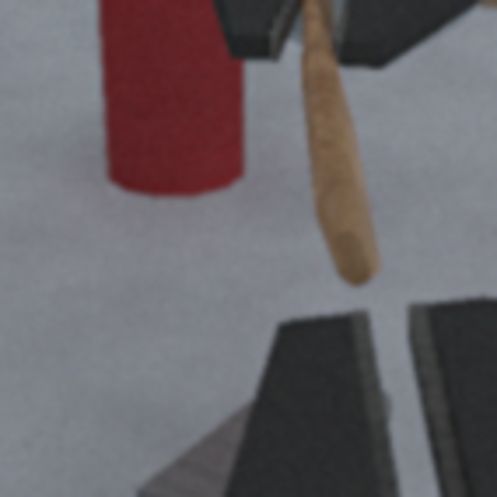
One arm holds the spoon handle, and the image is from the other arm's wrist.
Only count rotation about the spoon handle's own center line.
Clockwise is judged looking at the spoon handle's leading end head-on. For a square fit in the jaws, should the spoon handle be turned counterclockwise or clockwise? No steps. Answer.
Clockwise

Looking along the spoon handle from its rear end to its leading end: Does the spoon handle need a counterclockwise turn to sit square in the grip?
Yes

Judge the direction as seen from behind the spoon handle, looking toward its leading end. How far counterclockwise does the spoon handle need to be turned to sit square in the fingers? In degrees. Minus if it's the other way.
20
